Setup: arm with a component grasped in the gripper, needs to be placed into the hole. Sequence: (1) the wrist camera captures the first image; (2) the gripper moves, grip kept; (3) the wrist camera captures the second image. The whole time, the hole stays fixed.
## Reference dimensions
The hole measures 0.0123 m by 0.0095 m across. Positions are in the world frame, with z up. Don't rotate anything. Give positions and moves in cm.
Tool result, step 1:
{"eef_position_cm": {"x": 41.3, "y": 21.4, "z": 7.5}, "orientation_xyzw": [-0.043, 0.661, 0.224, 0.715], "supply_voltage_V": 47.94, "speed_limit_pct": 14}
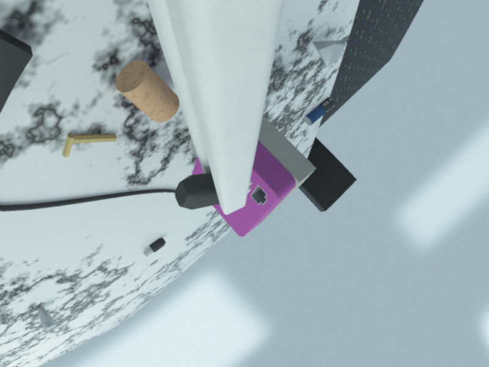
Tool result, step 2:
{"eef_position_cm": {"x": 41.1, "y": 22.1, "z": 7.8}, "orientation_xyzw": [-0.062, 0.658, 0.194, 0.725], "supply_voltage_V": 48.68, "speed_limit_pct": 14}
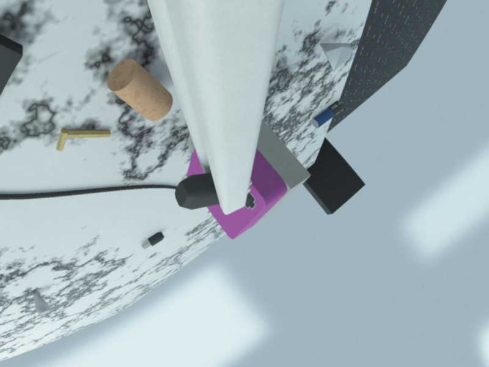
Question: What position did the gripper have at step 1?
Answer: {"x": 41.3, "y": 21.4, "z": 7.5}
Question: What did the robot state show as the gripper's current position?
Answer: {"x": 41.1, "y": 22.1, "z": 7.8}
